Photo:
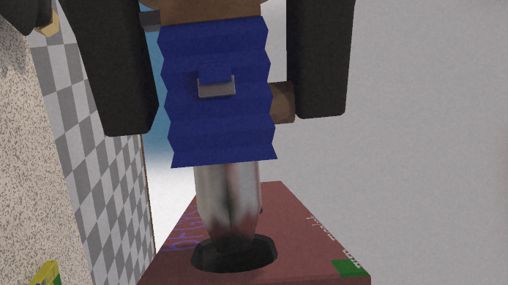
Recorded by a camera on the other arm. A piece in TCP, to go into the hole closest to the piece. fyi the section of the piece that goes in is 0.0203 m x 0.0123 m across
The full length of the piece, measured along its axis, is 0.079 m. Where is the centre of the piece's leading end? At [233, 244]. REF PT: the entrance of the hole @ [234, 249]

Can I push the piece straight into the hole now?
Yes. It's lined up and straight, so push it straight in.
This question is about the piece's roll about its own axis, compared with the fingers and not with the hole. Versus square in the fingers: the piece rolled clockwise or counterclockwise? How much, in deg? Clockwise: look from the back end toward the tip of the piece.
0.0°
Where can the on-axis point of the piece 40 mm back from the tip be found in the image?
[215, 41]
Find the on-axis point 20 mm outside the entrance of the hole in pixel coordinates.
[225, 152]
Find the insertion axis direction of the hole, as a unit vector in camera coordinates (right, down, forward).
[0.09, 0.99, 0.12]
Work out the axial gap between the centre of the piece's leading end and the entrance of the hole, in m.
0.0012 m
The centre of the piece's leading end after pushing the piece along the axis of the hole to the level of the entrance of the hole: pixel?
[234, 249]
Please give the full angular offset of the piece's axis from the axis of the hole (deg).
0.0°
